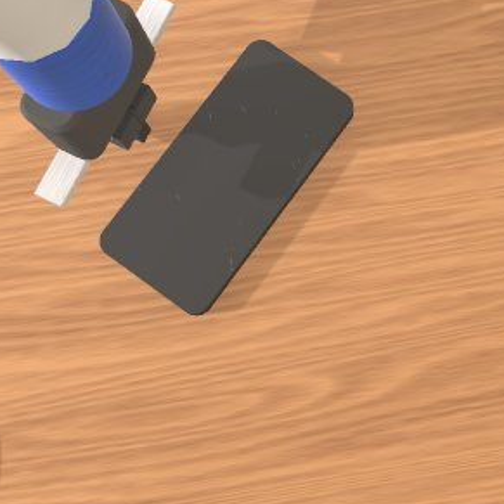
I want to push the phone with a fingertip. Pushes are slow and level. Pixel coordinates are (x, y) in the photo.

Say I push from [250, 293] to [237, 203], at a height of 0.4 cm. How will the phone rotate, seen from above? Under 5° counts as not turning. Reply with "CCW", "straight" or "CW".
CW
